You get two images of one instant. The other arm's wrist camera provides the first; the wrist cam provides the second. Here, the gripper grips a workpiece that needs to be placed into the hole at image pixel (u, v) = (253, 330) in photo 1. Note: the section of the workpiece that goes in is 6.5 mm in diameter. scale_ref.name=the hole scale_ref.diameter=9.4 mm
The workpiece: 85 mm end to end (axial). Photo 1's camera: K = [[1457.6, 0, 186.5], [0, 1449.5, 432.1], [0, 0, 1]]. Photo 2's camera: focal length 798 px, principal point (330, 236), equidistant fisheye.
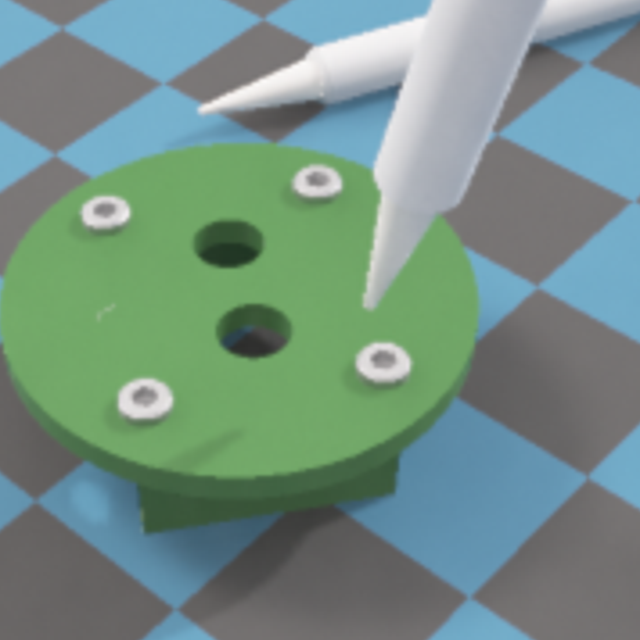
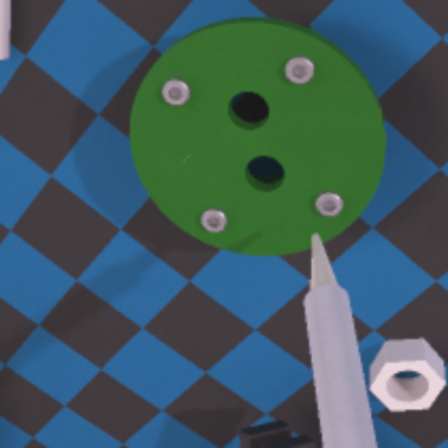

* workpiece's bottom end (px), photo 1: (369, 305)
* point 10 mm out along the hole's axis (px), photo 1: (253, 270)
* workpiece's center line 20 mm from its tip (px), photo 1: (417, 183)
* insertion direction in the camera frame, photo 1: [0.04, 0.65, 0.76]
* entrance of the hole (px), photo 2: (264, 173)
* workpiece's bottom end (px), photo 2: (315, 235)
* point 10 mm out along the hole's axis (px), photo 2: (259, 194)
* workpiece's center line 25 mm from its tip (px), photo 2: (328, 316)
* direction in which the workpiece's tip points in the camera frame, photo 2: [-0.12, -0.64, 0.76]
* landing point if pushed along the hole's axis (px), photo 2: (319, 207)
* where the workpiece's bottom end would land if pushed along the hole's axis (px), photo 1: (363, 381)
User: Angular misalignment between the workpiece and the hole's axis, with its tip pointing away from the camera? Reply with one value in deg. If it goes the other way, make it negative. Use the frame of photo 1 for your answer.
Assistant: 7.4
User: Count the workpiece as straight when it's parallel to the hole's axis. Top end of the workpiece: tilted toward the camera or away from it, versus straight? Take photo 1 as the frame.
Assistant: Toward
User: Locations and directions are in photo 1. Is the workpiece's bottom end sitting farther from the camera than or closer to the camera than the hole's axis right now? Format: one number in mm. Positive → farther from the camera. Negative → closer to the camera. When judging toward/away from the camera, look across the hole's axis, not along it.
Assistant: -7.9
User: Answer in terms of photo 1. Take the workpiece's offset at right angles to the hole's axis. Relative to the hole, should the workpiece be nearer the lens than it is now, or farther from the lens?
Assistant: Farther
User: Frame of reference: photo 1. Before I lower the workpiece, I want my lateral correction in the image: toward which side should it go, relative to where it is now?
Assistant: The left.
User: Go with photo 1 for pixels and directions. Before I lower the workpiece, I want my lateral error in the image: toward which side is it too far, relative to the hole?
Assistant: The right.
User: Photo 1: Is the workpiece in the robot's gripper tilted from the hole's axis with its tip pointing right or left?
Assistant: left
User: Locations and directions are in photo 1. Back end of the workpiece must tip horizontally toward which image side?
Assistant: Left
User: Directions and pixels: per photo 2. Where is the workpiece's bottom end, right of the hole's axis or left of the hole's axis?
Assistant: right
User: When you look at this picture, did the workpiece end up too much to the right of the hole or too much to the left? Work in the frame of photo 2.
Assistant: right
